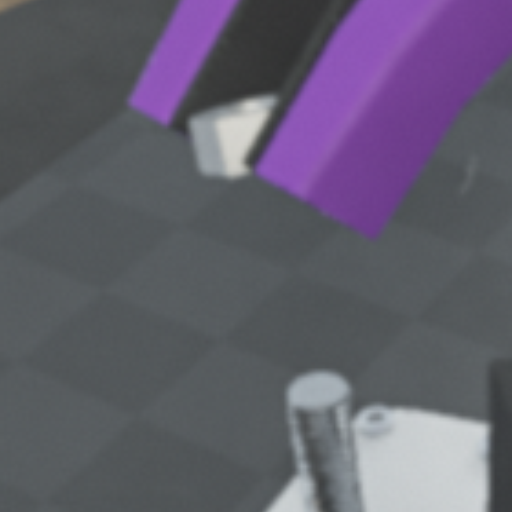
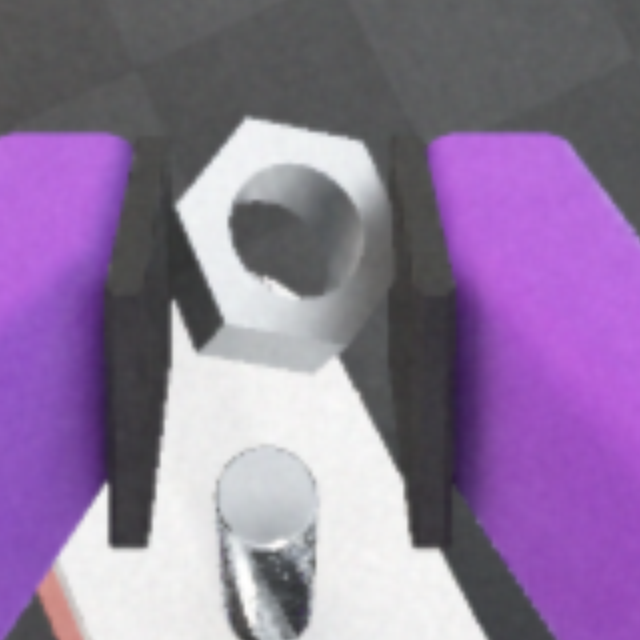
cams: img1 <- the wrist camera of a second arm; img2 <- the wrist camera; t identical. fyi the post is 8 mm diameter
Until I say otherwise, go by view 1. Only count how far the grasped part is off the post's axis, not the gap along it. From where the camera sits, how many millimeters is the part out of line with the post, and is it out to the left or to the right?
3 mm, to the left
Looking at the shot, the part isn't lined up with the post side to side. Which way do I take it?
Right
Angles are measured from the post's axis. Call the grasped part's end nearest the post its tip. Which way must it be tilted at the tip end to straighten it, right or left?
left
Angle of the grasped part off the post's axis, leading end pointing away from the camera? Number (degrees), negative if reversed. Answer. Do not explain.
-18
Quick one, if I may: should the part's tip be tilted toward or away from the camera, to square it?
Away
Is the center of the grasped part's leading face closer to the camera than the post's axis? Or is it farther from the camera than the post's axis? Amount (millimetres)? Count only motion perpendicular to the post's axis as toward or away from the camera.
Closer, 2 mm
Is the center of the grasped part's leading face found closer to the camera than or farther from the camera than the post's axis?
Closer
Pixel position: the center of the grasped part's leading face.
(262, 162)
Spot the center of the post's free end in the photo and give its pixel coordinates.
(317, 389)
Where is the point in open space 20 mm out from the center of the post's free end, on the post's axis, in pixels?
(297, 252)
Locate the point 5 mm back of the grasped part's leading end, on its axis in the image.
(253, 121)
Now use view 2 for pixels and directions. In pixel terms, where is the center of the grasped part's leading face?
(263, 265)
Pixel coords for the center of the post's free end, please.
(266, 495)
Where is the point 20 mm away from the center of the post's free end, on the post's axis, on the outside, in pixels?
(264, 395)
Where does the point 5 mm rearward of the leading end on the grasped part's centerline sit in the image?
(287, 239)
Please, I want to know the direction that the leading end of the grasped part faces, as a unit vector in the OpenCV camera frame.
[-0.30, 0.46, 0.83]
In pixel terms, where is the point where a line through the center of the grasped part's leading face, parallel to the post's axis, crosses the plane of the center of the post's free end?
(266, 455)
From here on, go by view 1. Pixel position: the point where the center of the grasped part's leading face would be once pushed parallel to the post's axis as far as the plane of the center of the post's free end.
(298, 399)
